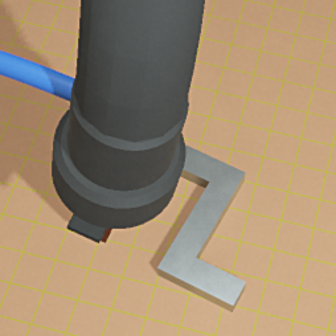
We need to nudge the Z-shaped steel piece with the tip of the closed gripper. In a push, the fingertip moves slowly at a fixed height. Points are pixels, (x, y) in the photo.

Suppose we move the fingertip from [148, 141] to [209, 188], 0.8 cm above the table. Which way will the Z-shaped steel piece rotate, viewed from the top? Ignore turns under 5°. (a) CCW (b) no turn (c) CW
c

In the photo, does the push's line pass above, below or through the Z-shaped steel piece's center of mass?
Above it

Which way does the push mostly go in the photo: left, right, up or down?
right
